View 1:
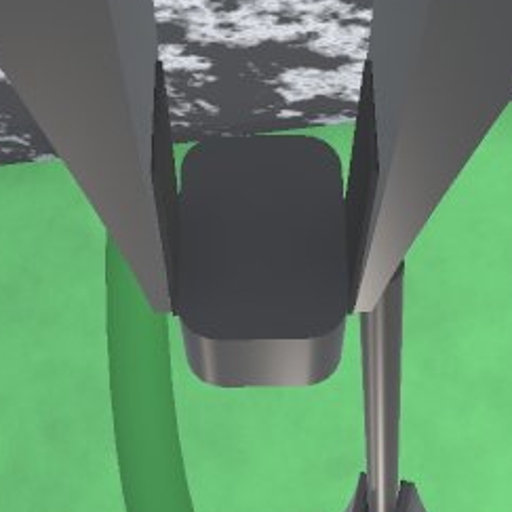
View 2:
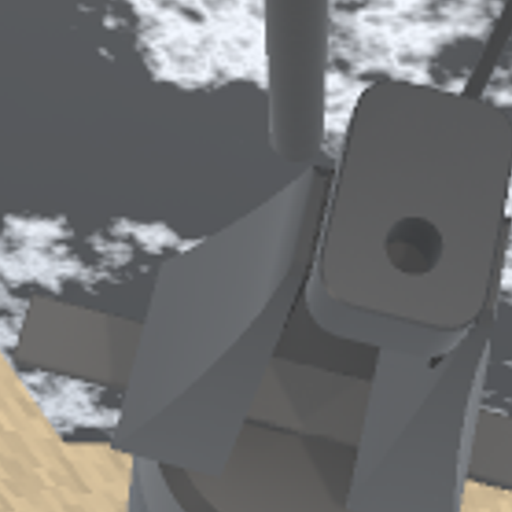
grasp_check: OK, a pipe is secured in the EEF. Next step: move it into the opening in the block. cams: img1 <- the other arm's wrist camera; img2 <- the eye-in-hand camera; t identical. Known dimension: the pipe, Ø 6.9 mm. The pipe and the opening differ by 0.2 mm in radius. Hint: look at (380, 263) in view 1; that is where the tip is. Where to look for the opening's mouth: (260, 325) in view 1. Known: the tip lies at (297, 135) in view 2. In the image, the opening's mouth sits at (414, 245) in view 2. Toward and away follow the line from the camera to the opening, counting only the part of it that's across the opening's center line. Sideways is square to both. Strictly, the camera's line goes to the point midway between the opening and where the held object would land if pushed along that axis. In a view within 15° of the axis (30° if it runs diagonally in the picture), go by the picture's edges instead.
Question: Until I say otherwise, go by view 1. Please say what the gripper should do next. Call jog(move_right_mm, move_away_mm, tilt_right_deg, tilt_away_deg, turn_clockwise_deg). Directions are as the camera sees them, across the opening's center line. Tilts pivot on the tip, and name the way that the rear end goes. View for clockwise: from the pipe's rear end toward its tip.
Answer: jog(-16.4, -11.9, -5, 2, 0)
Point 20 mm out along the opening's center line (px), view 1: (262, 379)
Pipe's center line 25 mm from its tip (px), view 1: (381, 340)
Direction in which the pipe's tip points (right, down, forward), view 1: [-0.09, -0.48, -0.87]
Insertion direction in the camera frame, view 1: [0.00, -0.45, -0.89]
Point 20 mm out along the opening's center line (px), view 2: (440, 201)
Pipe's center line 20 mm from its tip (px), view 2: (296, 85)
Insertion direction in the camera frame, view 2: [-0.13, 0.45, 0.88]
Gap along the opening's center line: 0.0 cm
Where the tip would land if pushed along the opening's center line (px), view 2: (296, 137)
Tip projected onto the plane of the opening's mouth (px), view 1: (380, 262)
